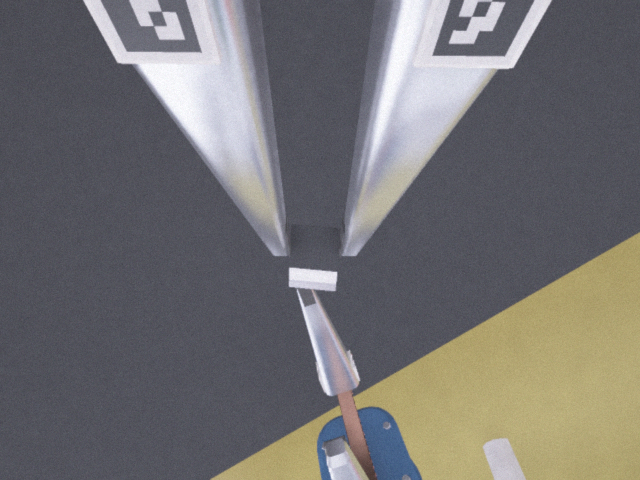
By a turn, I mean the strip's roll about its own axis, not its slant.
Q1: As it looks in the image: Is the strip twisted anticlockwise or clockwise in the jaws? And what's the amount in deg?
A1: clockwise, 6 deg
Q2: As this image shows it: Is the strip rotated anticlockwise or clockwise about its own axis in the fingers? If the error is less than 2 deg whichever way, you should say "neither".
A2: clockwise
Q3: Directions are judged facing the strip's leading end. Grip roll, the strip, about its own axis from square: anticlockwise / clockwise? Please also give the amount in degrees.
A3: anticlockwise, 6 deg
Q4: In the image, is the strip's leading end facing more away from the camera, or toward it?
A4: away
